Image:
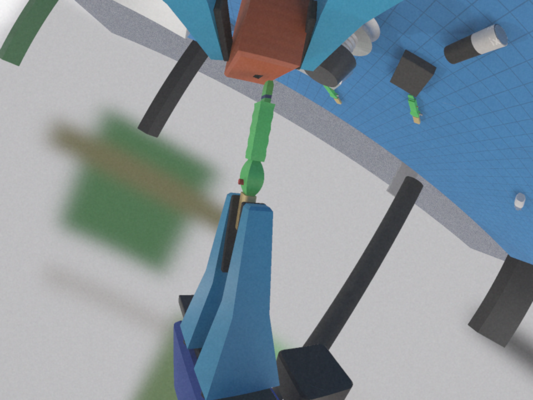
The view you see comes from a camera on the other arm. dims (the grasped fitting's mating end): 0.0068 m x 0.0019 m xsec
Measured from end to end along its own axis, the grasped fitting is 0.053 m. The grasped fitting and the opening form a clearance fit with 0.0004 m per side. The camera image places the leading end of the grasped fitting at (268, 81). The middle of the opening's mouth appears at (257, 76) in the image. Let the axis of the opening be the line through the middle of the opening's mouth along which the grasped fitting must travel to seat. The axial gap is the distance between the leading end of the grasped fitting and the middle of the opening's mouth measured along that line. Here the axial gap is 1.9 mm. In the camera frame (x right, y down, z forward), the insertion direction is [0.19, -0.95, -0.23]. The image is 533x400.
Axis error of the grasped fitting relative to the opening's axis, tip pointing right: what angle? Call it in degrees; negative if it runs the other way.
-1
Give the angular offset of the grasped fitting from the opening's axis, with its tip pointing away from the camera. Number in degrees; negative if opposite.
3
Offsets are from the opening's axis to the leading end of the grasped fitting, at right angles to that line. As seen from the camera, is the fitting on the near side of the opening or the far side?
near
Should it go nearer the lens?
No
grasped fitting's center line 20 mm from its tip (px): (258, 137)
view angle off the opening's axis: 78°
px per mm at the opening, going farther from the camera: 0.6
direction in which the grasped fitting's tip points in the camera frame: [0.18, -0.97, -0.18]
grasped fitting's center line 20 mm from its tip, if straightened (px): (257, 137)
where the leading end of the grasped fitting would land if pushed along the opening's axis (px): (269, 76)
